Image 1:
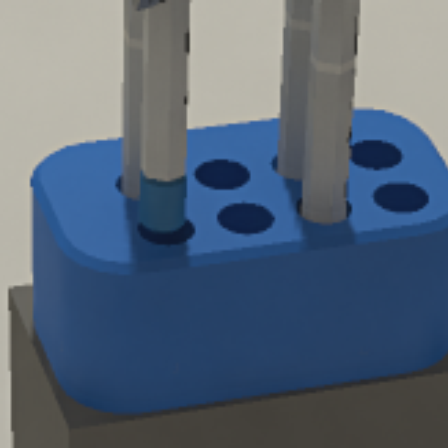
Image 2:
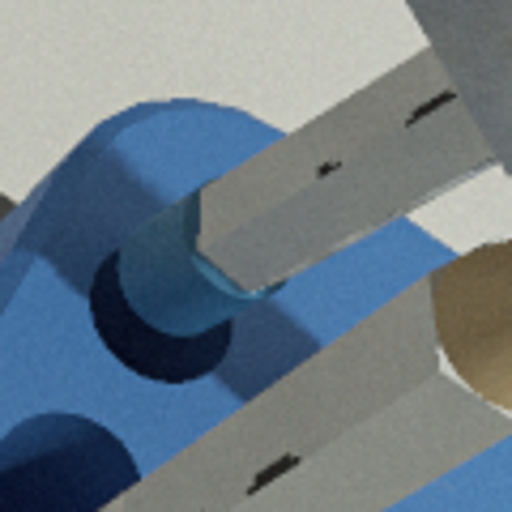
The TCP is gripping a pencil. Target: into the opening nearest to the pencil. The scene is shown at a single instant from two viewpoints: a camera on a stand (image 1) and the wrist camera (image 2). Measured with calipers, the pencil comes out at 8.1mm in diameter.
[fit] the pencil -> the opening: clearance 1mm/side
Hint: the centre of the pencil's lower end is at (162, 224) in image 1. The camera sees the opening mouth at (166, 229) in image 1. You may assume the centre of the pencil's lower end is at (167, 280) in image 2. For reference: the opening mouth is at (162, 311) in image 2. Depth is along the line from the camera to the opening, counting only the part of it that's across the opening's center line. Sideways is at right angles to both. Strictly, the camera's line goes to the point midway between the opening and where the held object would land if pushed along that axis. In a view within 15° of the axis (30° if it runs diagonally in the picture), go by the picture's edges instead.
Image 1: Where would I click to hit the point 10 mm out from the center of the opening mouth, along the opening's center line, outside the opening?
(167, 180)

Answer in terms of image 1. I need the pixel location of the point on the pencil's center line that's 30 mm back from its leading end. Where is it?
(165, 64)

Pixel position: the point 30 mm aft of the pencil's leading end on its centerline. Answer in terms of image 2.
(433, 124)

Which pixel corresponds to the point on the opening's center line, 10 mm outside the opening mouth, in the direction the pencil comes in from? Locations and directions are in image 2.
(231, 254)

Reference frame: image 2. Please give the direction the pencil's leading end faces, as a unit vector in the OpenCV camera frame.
[-0.67, 0.29, 0.69]

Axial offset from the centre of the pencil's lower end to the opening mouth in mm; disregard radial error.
1.7 mm

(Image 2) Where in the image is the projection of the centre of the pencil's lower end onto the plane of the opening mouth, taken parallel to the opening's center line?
(156, 290)

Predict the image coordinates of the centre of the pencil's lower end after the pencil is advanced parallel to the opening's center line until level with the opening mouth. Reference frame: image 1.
(162, 233)

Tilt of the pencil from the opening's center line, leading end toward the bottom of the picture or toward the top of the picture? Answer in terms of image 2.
up

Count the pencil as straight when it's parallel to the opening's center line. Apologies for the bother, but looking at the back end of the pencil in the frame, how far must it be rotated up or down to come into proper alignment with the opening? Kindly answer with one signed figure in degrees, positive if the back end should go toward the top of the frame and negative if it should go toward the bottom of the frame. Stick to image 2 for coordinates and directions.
+5.7°

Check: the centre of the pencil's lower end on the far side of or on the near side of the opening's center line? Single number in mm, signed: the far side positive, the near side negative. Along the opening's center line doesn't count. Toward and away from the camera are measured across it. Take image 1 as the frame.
-1.3
